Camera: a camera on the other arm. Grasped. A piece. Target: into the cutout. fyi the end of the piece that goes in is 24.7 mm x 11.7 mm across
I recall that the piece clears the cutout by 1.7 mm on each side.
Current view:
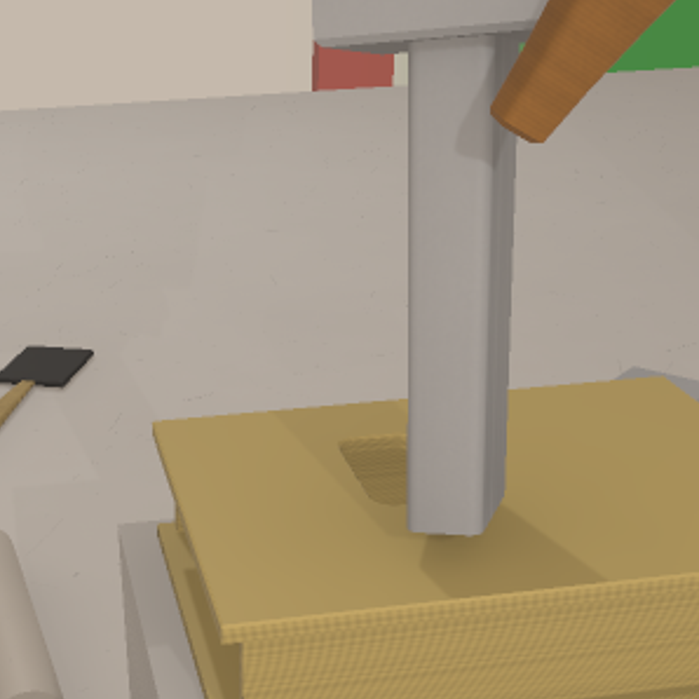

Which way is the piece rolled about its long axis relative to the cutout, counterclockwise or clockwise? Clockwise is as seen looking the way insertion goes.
clockwise

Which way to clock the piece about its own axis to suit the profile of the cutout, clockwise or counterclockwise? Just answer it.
counterclockwise

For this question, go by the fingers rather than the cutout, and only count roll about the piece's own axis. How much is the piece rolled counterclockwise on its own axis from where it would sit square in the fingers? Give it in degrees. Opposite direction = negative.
-31

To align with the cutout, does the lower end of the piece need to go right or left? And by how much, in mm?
left, 11 mm

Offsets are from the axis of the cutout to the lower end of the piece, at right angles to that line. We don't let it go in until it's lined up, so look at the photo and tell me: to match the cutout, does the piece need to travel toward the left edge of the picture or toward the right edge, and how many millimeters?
Toward the left edge, 11 mm

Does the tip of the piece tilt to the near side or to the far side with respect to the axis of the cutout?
near side

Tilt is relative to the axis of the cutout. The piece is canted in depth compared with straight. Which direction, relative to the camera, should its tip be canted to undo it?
Away from the camera

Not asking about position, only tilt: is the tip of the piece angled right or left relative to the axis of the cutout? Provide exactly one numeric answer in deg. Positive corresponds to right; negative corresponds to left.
4

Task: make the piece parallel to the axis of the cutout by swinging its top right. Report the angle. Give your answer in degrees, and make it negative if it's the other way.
4

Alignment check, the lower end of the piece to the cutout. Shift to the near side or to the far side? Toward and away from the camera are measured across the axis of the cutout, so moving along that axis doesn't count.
far side
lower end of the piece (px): [457, 510]
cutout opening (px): [395, 467]
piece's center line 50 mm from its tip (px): [464, 182]
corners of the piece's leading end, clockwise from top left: [437, 488], [506, 491], [480, 536], [404, 531]
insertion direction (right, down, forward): [0.02, 0.84, 0.54]
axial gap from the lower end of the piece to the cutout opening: 3 mm
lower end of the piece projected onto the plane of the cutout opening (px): [456, 528]
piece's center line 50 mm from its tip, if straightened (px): [488, 191]
